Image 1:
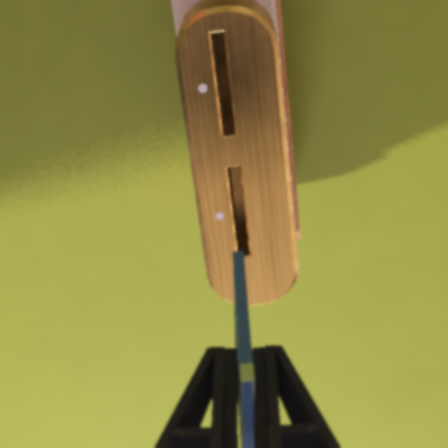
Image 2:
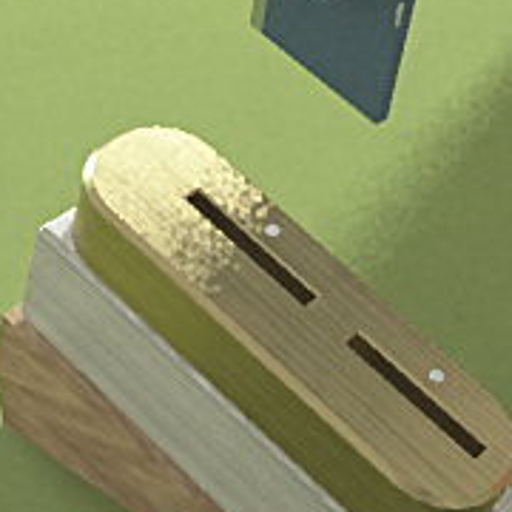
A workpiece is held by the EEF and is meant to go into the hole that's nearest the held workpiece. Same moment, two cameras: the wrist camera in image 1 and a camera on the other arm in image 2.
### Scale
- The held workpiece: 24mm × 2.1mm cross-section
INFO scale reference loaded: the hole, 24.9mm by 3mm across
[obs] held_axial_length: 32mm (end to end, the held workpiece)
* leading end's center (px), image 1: [239, 298]
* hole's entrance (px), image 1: [238, 213]
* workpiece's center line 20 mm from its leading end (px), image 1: [244, 375]
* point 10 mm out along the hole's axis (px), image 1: [238, 234]
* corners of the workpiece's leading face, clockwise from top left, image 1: [232, 250], [243, 250], [244, 342], [234, 342]
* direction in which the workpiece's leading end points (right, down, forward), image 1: [-0.08, -0.49, 0.87]
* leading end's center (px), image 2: [316, 71]
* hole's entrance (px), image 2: [251, 245]
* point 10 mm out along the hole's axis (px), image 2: [267, 201]
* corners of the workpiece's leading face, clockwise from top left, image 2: [249, 25], [261, 20], [387, 120], [375, 126]
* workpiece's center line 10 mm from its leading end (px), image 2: [328, 10]
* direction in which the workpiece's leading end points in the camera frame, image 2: [-0.13, 0.66, 0.74]
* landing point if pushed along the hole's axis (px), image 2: [253, 247]
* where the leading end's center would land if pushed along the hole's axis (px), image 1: [238, 212]
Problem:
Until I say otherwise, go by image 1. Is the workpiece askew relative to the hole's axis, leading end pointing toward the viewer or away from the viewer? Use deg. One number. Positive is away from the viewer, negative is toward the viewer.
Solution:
-7
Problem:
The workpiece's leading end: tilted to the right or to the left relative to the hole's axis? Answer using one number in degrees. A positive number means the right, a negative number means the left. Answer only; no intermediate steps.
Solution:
-2
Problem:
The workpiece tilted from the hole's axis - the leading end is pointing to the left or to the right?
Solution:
left
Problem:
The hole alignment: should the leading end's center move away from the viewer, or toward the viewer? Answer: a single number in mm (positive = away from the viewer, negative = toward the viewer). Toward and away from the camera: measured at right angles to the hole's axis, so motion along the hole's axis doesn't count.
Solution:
+0.4
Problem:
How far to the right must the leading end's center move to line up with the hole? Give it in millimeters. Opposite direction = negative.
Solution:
+0.1
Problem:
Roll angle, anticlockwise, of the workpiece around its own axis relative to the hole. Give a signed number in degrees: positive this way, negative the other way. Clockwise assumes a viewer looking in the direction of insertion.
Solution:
-5
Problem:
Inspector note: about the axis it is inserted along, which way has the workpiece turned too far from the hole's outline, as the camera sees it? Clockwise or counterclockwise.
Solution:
clockwise
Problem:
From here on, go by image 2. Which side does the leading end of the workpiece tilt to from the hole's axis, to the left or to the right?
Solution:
right
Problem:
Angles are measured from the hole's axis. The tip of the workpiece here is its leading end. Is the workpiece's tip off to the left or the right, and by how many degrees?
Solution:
The right, 7°
